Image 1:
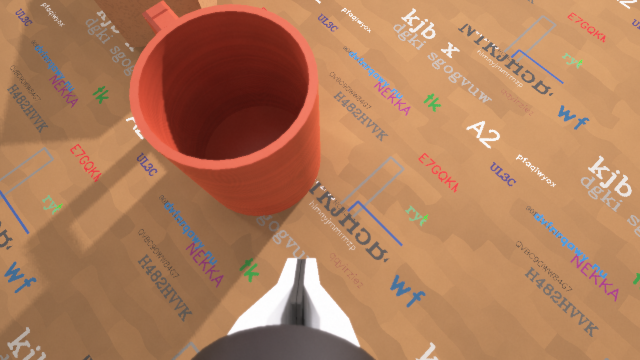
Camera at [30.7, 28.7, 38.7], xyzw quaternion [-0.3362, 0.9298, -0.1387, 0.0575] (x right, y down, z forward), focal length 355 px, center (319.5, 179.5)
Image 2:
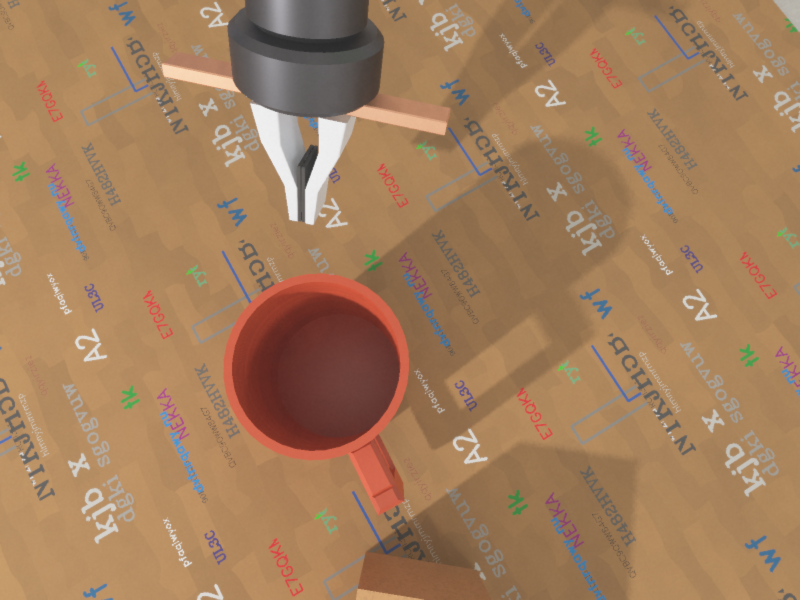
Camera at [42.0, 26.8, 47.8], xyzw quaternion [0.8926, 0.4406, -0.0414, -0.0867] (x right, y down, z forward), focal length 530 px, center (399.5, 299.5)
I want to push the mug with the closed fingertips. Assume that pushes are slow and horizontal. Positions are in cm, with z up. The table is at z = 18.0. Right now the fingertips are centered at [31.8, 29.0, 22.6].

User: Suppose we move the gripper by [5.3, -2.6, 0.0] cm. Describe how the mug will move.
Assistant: It slides along with almost no turn.

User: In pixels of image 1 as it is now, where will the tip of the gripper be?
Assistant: [254, 162]
